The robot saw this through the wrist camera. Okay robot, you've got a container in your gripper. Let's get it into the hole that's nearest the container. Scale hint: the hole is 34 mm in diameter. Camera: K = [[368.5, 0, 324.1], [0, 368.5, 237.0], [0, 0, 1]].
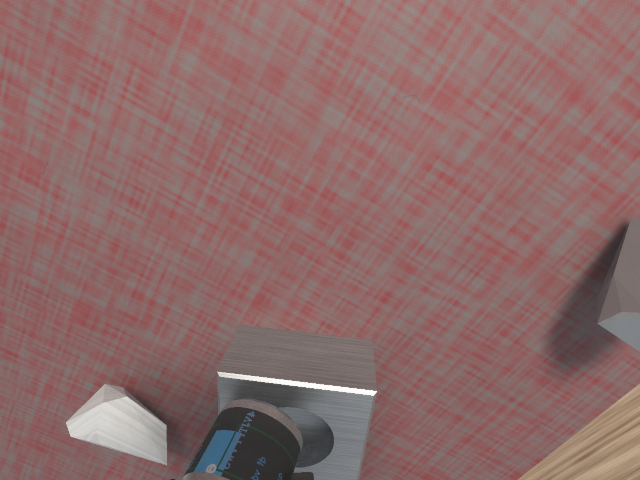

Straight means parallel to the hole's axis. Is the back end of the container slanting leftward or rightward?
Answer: It slants leftward.
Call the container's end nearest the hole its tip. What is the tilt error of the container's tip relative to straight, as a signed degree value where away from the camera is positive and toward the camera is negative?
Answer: -10°
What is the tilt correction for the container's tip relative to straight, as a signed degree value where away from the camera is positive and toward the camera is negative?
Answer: +10°
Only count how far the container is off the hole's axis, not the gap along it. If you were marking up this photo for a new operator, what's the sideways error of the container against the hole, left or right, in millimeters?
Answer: Left, 11.8 mm
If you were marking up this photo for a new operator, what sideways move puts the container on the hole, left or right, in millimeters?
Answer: Right, 11.8 mm
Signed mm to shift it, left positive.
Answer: -11.8 mm
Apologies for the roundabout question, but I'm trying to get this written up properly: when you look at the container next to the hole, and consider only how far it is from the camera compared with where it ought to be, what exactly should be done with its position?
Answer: Move it farther from the camera
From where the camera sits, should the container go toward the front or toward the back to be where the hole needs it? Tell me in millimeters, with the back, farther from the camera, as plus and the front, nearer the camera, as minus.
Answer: +12.1 mm
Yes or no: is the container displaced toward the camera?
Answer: Yes
